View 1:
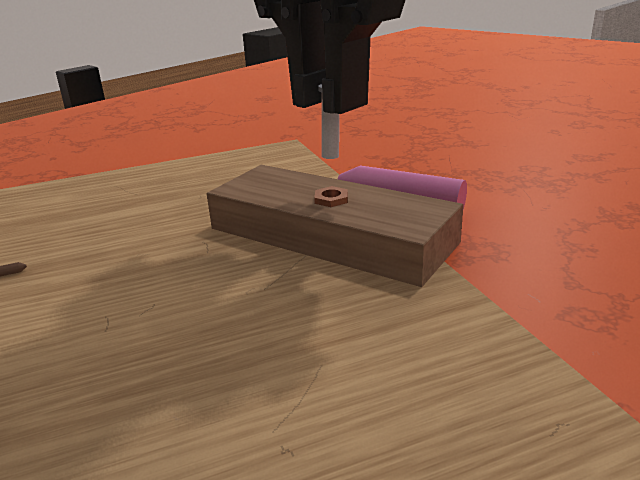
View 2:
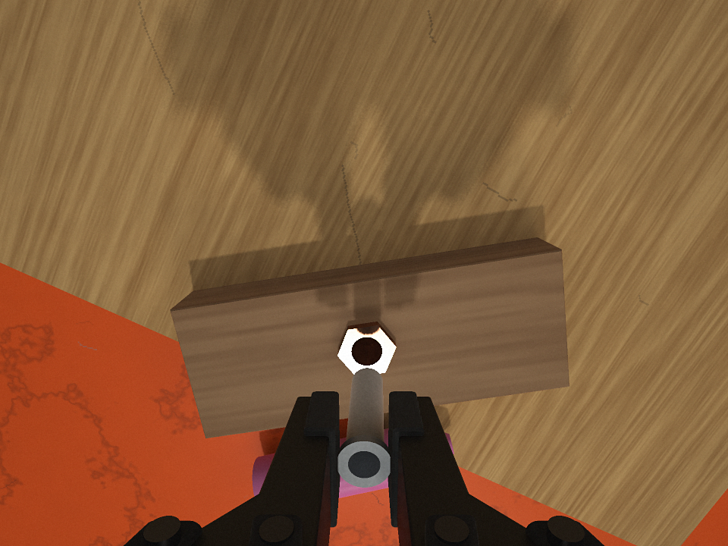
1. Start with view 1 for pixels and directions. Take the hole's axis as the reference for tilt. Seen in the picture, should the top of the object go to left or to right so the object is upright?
left
